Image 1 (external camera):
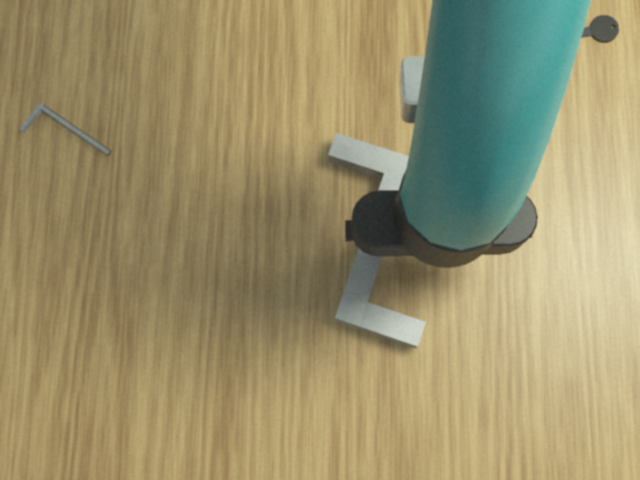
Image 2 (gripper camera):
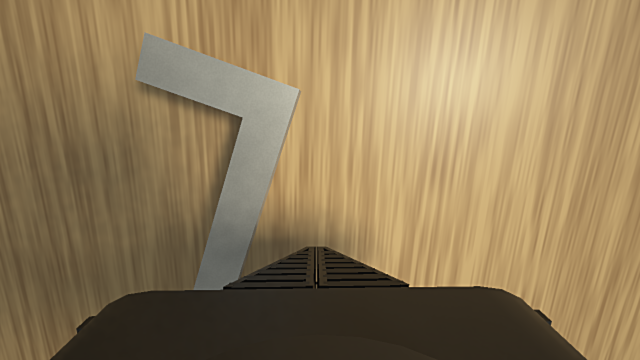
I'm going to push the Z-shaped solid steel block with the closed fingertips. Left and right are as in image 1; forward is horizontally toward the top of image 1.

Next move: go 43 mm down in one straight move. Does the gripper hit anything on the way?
Yes.
